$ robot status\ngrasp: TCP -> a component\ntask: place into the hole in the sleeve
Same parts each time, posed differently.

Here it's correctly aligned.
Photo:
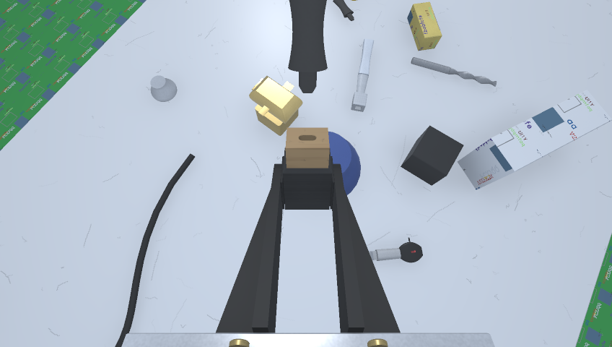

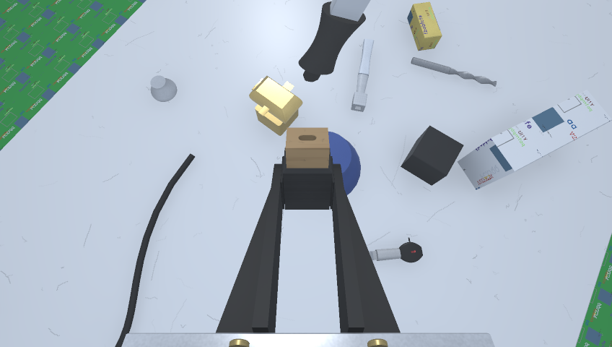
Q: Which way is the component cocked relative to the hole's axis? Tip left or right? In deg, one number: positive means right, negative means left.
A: -16

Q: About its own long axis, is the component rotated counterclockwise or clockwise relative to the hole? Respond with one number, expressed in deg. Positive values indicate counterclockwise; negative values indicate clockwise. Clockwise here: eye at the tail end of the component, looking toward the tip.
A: 2

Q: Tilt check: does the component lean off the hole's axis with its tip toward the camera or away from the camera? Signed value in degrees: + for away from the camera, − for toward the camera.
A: 30

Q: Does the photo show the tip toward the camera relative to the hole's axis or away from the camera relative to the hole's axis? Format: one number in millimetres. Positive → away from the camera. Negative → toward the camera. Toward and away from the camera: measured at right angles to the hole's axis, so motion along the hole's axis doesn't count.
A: 11.0
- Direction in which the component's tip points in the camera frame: [-0.27, 0.27, 0.92]

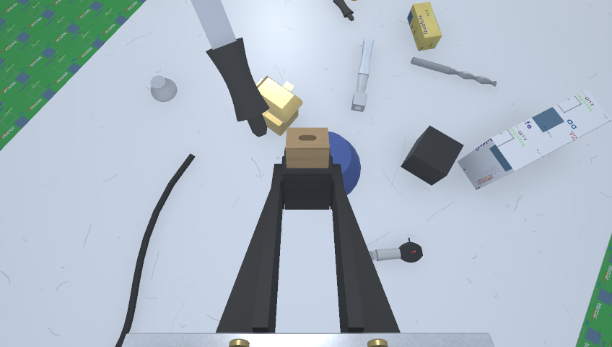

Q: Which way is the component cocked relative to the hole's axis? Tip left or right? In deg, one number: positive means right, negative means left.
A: 16

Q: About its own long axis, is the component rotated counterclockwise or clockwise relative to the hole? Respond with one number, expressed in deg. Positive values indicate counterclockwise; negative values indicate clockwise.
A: 20

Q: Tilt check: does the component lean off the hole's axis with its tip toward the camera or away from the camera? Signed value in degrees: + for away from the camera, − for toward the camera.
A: -11
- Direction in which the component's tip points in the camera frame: [0.29, 0.80, 0.53]

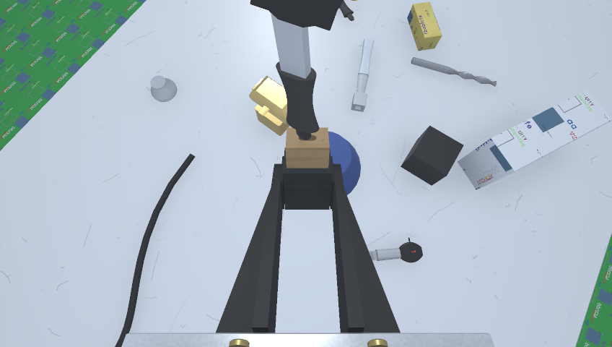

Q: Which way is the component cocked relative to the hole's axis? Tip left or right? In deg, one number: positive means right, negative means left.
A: 4

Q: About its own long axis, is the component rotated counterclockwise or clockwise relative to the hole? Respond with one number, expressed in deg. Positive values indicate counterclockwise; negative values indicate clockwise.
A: -29

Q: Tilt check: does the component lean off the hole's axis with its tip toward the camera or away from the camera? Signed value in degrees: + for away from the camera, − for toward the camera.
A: 19

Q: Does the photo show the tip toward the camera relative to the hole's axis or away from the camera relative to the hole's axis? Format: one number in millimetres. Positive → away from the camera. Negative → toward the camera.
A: -2.1
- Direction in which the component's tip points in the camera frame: [0.07, 0.47, 0.88]

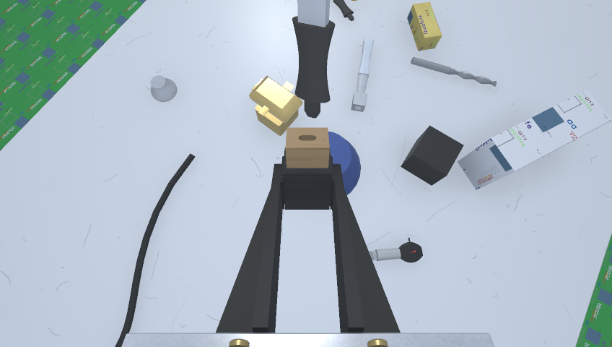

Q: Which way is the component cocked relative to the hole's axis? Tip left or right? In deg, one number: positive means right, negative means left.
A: 0

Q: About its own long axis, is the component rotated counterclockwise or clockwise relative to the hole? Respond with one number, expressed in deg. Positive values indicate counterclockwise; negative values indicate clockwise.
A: -23

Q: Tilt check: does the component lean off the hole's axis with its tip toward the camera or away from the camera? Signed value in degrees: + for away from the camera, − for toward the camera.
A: 7

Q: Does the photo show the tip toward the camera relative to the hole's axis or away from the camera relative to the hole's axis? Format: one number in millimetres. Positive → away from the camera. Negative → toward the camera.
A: -0.7
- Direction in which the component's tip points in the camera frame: [0.00, 0.64, 0.77]
